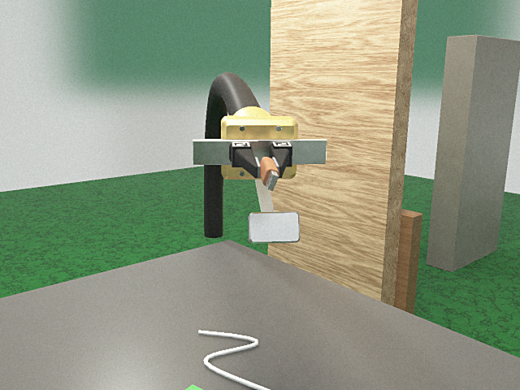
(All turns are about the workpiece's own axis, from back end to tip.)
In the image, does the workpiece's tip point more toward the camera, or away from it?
toward
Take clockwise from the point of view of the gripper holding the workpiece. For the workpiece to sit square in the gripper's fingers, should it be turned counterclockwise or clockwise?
clockwise
